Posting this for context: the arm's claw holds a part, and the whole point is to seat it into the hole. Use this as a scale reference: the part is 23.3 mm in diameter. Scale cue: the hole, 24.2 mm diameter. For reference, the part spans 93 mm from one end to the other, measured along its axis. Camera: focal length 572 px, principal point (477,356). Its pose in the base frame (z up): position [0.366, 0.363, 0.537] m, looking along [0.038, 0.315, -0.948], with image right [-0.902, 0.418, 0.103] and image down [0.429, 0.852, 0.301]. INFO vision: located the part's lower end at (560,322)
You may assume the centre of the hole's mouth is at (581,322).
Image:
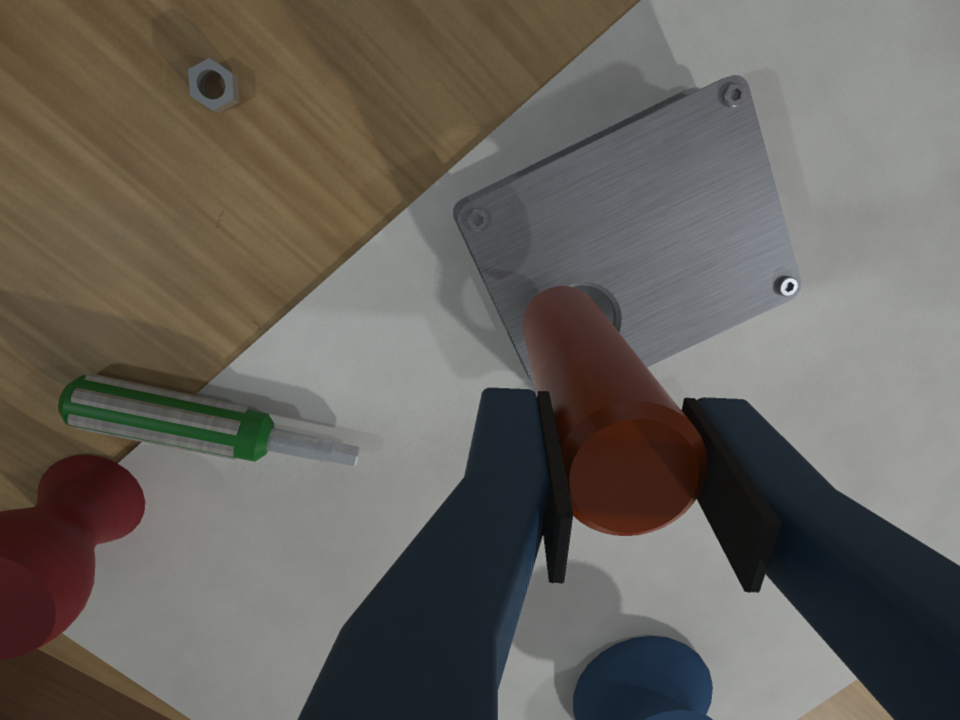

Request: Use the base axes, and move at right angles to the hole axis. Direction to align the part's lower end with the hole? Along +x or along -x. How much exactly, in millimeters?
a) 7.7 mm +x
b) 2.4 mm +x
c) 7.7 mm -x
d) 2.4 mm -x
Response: c
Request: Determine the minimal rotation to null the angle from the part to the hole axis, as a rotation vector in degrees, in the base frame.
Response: [-3, -6, 0]
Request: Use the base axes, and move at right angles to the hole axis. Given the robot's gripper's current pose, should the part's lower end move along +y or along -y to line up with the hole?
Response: +y
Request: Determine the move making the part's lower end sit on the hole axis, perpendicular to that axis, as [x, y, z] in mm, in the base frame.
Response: [-7.7, 7.3, 0.0]
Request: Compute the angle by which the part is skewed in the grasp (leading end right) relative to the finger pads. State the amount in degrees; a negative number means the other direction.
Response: 0
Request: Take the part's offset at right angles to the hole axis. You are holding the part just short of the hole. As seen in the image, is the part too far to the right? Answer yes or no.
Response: No
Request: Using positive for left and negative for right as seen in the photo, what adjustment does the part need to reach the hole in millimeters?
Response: -10.0 mm
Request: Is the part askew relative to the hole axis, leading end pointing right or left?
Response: Right
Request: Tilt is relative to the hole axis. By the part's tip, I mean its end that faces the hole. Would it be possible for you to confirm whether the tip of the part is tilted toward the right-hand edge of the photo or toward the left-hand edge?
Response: It is tilted toward the right-hand edge.
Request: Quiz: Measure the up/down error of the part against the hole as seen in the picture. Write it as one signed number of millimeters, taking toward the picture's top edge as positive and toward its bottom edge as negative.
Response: +3.4 mm
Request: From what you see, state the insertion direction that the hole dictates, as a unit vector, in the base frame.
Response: [0.00, 0.00, -1.00]
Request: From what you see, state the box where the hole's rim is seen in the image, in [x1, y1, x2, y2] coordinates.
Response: [545, 286, 617, 357]
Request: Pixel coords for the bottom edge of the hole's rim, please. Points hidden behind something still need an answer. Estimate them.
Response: (579,358)
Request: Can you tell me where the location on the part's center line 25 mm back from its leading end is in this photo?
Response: (571,346)
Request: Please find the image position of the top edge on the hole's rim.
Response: (583,286)
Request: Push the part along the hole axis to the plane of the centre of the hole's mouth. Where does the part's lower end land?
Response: (551,313)
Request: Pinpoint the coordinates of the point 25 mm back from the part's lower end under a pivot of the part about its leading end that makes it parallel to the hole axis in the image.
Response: (583,345)
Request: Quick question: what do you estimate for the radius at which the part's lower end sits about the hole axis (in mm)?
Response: 10.6
